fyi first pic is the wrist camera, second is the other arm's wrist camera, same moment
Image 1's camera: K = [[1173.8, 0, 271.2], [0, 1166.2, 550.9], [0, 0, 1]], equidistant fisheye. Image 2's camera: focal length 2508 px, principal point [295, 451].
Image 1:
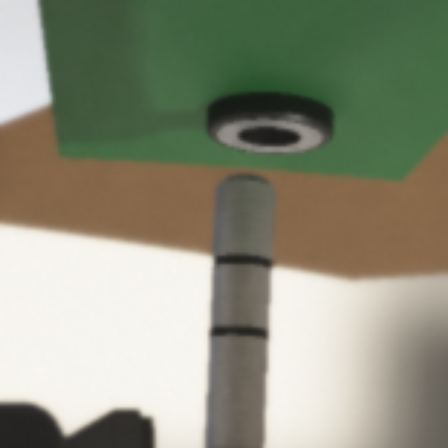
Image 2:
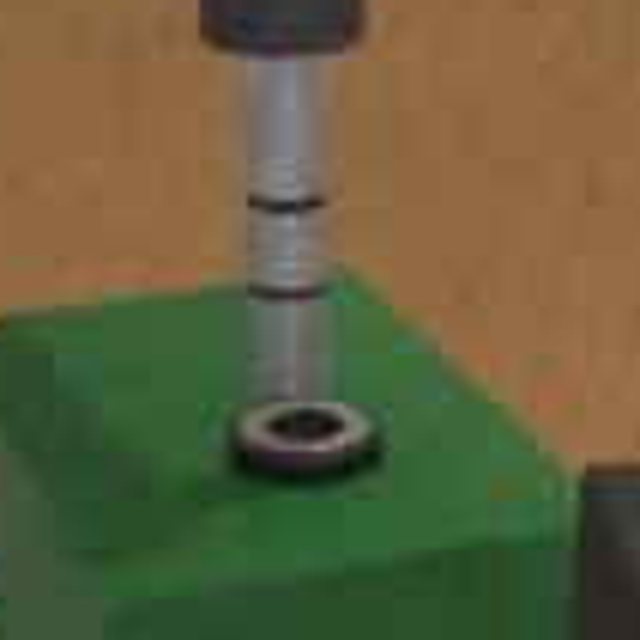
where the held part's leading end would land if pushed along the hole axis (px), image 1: [248, 141]
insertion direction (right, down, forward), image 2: [0.02, 0.91, 0.41]
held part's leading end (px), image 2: [290, 390]
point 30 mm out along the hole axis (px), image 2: [299, 79]
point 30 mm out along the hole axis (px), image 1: [257, 416]
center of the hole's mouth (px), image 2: [305, 425]
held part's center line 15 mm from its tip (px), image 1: [239, 316]
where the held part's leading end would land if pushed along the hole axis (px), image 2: [291, 439]
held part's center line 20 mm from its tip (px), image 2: [285, 158]
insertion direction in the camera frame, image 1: [0.04, -1.00, -0.03]
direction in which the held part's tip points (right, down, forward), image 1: [0.04, -1.00, -0.03]

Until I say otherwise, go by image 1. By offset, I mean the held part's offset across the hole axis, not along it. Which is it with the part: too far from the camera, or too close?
Too far from the camera, 2.0 mm.

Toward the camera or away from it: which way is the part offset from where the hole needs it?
Away
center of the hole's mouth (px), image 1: [269, 136]
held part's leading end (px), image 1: [246, 179]
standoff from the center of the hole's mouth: 4.4 mm
